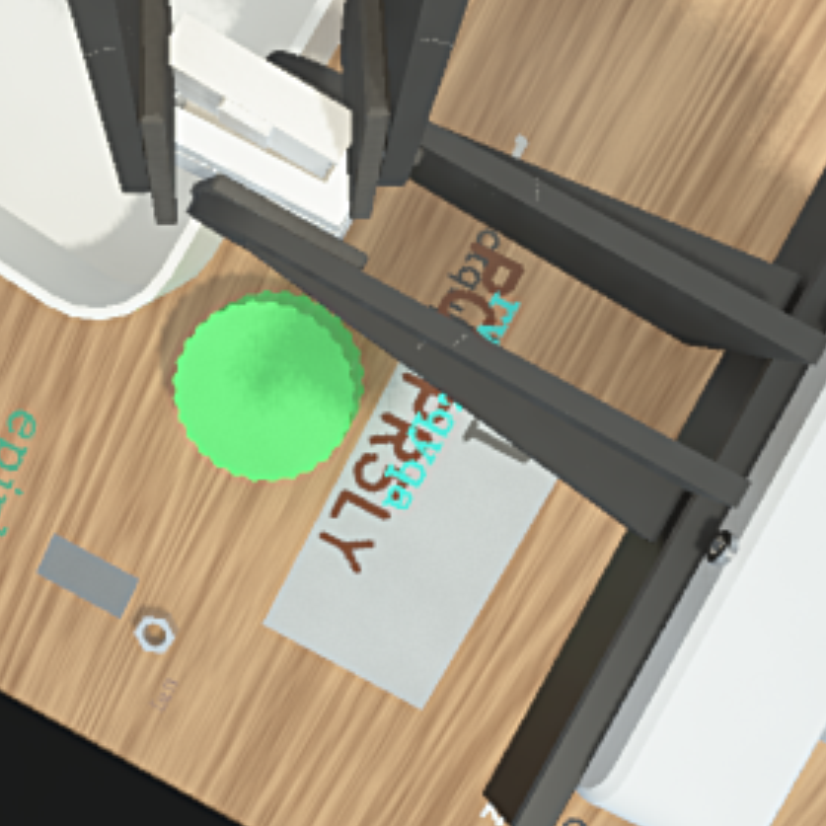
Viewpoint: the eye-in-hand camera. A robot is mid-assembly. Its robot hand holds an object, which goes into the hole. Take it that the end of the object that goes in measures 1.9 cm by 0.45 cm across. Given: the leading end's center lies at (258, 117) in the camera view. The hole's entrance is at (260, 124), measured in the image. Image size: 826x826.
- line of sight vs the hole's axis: 12.2°
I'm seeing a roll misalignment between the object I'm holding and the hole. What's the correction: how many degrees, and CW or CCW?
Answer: 2.6° CCW
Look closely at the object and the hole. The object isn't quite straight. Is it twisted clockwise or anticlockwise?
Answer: clockwise
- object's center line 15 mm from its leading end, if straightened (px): (251, 85)
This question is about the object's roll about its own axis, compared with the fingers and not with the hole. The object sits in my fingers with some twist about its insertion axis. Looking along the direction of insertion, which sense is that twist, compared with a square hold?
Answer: Clockwise
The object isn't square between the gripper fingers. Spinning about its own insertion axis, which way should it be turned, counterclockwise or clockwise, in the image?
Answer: counterclockwise
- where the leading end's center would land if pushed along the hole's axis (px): (260, 124)
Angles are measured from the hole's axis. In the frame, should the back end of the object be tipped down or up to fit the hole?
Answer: up
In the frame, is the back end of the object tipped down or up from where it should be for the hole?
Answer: down
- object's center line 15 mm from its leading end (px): (261, 90)
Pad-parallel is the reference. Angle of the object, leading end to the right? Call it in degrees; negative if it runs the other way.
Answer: 0.0
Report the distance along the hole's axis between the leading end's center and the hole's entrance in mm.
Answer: Can't tell exactly from nearly end-on: roughly 0 to 17 mm. A look from the side would settle it.
